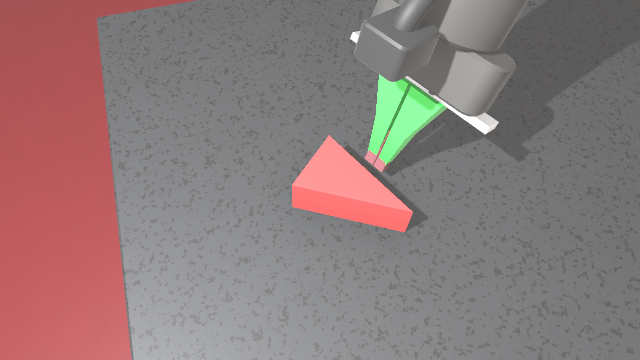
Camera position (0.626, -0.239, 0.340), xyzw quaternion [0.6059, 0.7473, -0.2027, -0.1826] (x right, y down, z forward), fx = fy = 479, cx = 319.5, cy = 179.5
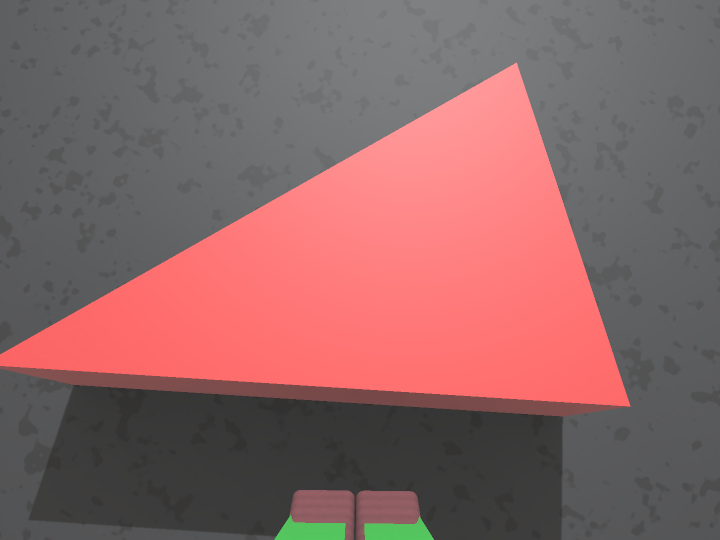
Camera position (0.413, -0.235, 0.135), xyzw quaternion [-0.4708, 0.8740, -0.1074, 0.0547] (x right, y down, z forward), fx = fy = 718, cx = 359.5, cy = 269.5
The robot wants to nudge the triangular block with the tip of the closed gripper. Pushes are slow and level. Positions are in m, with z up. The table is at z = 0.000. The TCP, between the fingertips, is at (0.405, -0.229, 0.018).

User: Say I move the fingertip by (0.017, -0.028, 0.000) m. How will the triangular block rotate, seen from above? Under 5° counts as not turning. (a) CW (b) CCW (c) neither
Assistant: b
